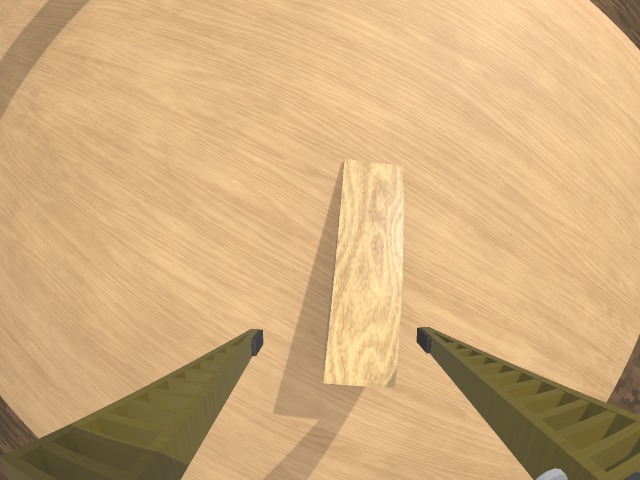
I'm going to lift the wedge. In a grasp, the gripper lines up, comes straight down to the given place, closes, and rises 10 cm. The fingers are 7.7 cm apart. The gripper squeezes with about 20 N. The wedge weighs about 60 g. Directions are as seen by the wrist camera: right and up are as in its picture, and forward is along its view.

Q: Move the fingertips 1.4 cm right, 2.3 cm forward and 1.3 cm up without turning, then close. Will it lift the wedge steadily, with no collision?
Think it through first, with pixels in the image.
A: Open fingertips: (293, 302) and (427, 299)
Their height above the table: 1.1 cm
Way in: clear.
The fingers overlap it by 2.3 cm from their tips.
Width at the pads: 3.5 cm
Once gripped, the pads press on it about 5° from head-on.
Weight: about 60 g
Center of mass: (363, 293), 0.6 cm horizontally from the middle of where it's gripped
The pads can hold that.
Answer: Yes
